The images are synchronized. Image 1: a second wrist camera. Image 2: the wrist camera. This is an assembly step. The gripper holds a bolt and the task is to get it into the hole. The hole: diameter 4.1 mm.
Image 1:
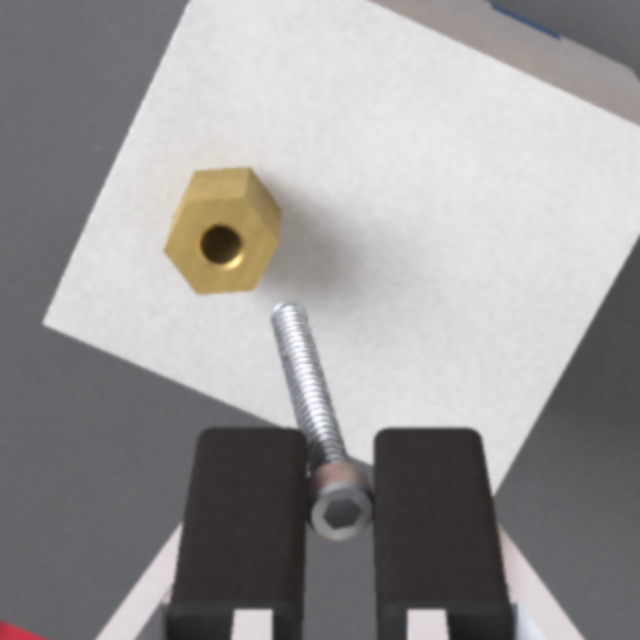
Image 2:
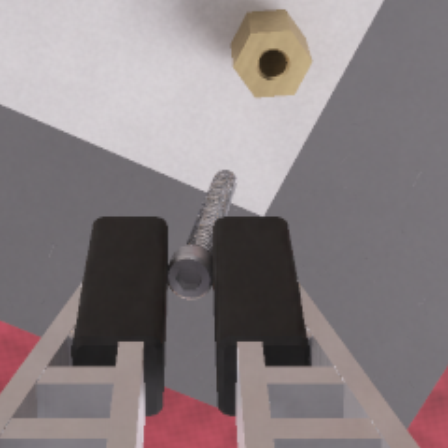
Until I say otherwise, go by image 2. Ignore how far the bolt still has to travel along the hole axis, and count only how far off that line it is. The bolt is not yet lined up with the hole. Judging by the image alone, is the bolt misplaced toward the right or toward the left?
Toward the left
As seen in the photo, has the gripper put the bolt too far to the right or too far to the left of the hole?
It has put it too far to the left.
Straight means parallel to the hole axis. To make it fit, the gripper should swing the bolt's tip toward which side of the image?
Left
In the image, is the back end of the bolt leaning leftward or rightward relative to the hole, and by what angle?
Leftward, 9°
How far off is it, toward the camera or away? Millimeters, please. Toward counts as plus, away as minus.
-3.4 mm
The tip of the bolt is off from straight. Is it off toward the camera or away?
away
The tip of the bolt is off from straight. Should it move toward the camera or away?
toward
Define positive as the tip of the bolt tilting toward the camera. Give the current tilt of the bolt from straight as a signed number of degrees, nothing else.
-8
